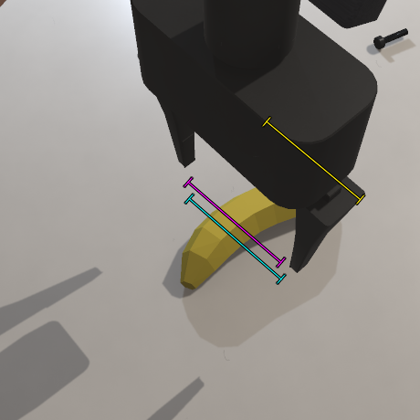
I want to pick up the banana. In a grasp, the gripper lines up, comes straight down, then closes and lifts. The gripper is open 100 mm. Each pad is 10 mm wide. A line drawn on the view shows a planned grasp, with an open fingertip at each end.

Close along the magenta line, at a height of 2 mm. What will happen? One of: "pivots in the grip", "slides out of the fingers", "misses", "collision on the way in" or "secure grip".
secure grip
